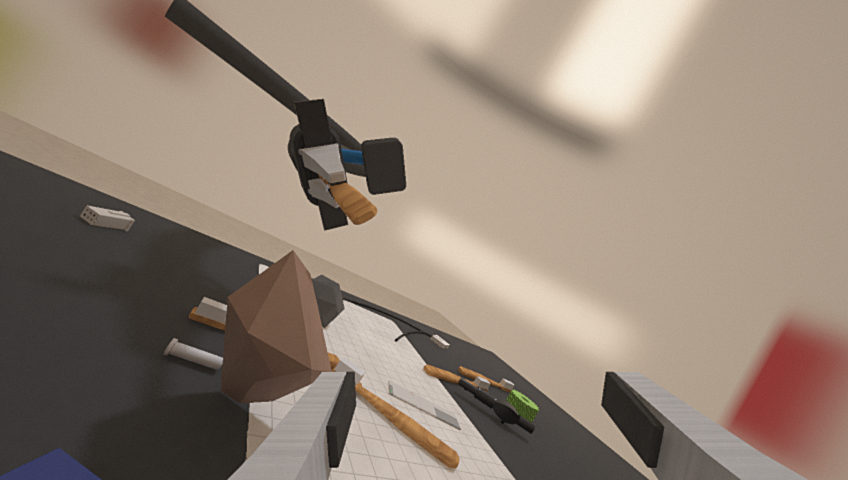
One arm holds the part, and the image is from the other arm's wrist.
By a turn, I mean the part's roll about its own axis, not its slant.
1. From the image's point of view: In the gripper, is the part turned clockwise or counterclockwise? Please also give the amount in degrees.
counterclockwise, 17°

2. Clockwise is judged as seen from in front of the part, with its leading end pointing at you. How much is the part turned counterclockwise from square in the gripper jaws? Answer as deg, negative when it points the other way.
17

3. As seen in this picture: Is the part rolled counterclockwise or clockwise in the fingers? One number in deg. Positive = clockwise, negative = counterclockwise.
-17
